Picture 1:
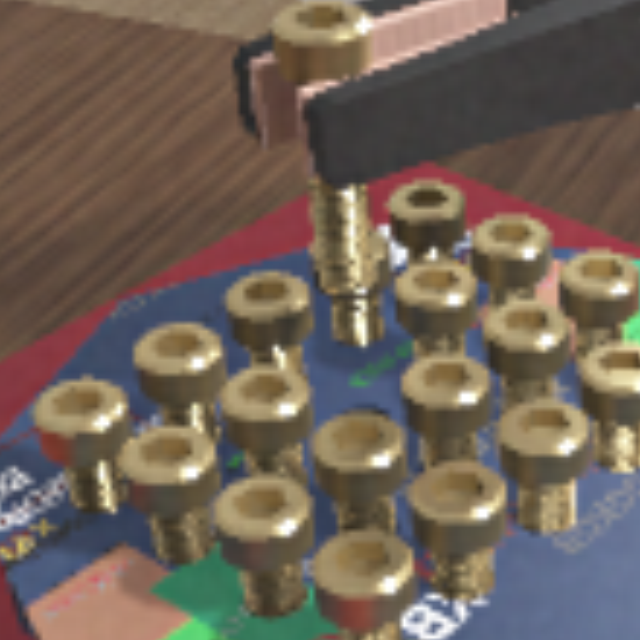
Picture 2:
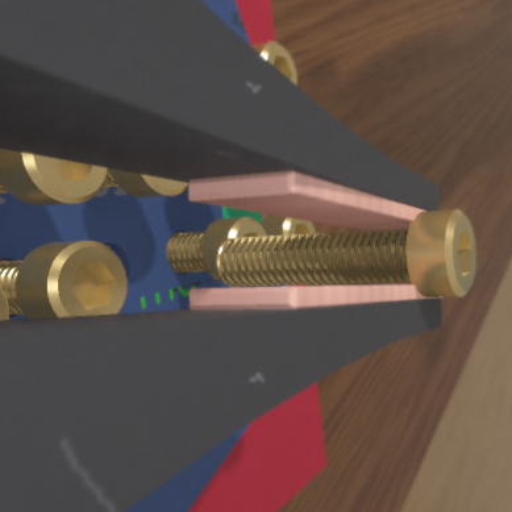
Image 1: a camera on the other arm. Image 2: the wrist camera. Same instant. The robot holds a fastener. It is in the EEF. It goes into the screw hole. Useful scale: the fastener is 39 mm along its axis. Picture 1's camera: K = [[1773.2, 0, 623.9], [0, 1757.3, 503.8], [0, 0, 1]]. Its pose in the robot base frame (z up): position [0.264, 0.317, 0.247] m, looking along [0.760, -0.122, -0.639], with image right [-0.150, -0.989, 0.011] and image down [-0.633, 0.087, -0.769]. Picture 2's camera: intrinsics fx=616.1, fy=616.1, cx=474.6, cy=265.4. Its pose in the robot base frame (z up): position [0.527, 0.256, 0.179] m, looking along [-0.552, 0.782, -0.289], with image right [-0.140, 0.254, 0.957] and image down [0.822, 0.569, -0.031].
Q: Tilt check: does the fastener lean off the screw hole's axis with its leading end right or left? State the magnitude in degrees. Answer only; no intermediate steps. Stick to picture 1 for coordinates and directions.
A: 0°
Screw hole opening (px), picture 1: [362, 422]
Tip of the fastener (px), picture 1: [347, 280]
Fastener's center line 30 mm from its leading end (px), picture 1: [327, 84]
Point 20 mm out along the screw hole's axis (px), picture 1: [351, 310]
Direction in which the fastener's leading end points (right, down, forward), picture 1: [-0.01, 0.77, 0.64]
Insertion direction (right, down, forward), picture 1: [-0.01, 0.77, 0.64]
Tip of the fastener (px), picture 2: [231, 262]
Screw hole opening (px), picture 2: [108, 267]
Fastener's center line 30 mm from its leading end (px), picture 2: [405, 255]
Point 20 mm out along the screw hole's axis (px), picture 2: [205, 263]
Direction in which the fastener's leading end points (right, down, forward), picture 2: [-0.96, 0.03, 0.29]
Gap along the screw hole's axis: 25.0 mm
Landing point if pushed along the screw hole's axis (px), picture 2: [109, 266]
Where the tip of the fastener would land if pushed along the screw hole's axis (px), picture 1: [362, 423]
